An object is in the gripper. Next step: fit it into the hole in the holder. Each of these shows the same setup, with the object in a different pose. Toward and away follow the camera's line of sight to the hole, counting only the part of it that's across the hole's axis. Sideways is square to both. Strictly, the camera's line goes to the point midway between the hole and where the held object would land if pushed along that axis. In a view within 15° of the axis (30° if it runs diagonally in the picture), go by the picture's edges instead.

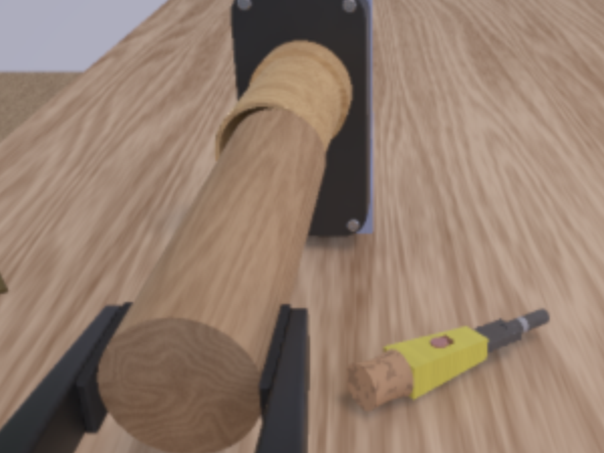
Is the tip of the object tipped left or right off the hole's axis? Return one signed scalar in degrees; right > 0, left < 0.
-2
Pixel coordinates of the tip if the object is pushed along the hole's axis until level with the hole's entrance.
(281, 150)
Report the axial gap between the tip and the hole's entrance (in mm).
6.3 mm

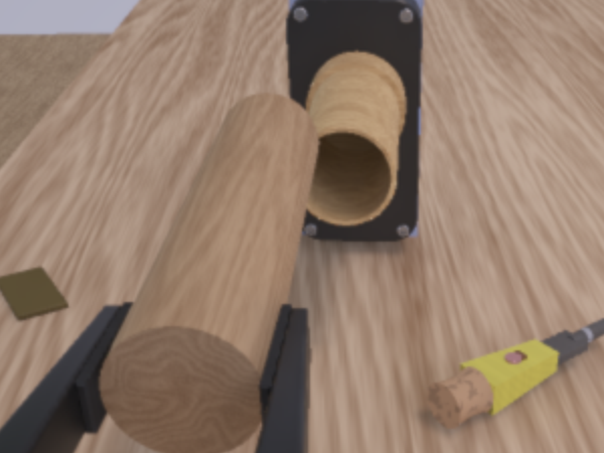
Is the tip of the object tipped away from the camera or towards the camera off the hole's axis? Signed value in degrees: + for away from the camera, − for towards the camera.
0
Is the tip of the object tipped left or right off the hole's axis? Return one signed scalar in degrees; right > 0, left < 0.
-1
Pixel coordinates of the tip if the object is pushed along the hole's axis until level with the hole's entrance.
(272, 134)
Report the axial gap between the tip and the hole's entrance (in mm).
5.6 mm

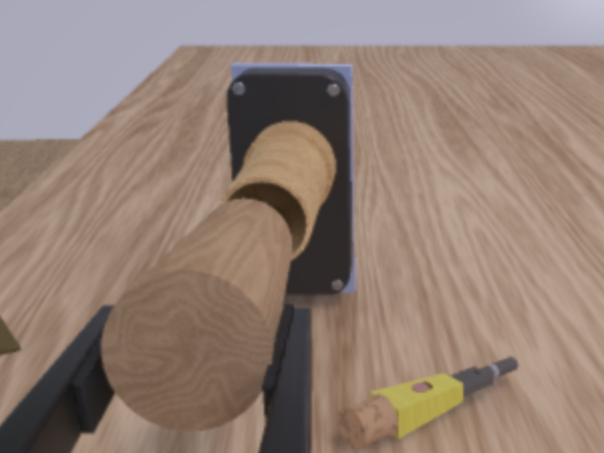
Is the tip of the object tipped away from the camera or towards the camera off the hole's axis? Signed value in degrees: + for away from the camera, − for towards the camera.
13
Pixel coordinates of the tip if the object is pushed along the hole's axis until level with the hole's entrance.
(261, 213)
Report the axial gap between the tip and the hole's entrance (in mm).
29.9 mm

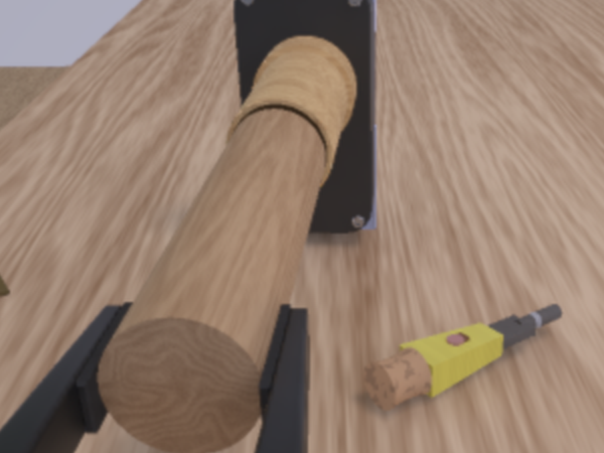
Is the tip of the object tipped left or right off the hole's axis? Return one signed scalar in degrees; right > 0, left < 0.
0
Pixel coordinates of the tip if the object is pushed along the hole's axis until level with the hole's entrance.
(279, 152)
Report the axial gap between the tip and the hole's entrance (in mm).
3.6 mm

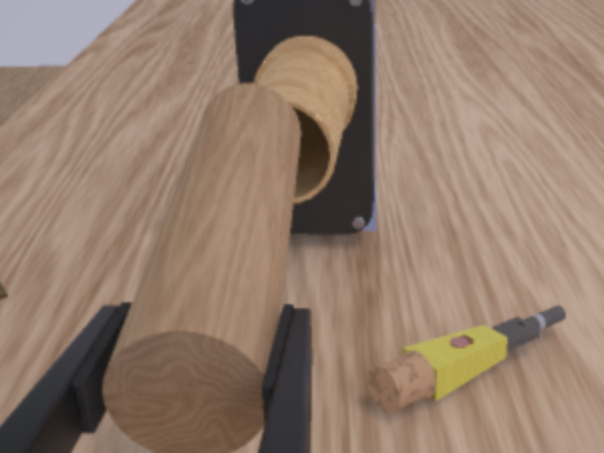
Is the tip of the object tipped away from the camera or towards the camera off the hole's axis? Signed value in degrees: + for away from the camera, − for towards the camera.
-2
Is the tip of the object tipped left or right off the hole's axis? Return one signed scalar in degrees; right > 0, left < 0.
-5
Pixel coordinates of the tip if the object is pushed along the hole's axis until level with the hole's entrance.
(252, 130)
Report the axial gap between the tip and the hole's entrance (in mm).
1.5 mm

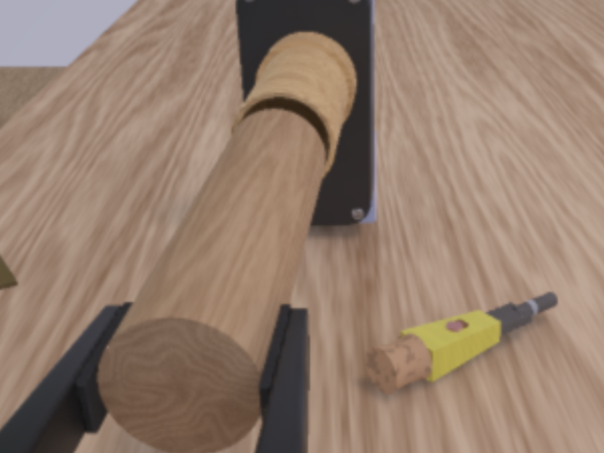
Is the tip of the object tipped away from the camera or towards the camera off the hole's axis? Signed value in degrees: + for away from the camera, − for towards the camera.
0
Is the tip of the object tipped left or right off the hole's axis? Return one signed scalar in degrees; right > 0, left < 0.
0
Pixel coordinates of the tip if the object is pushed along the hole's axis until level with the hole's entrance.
(282, 143)
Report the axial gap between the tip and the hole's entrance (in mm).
11.7 mm

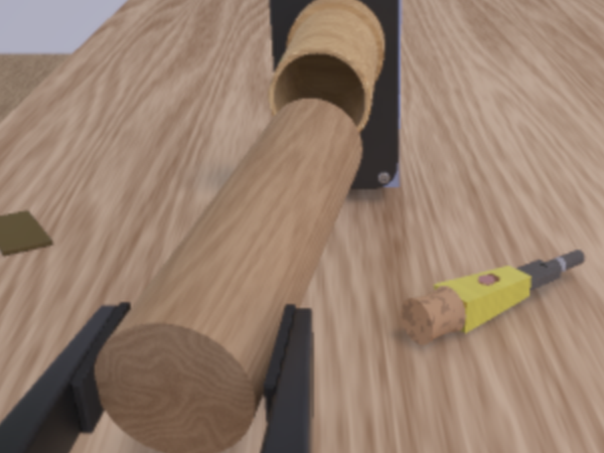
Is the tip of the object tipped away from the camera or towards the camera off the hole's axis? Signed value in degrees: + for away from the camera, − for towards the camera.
-3
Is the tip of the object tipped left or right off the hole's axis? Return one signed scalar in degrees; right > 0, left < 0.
5
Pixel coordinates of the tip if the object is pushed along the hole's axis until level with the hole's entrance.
(321, 120)
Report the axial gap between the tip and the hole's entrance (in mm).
24.3 mm

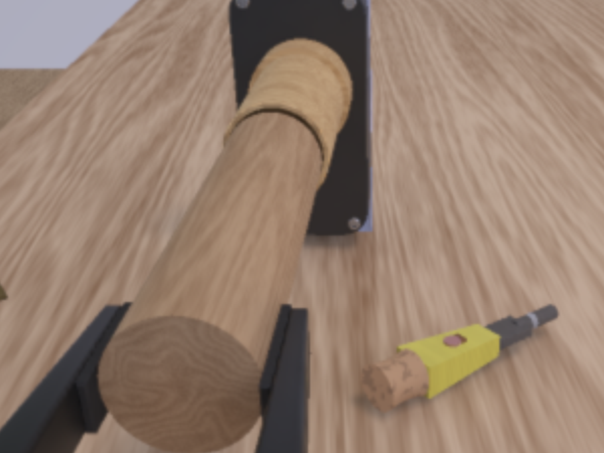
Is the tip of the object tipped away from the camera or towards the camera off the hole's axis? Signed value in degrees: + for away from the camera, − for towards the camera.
1
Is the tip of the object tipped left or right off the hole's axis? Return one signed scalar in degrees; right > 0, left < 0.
0
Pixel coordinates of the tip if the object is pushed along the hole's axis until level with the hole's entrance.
(275, 155)
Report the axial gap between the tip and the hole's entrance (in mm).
4.1 mm
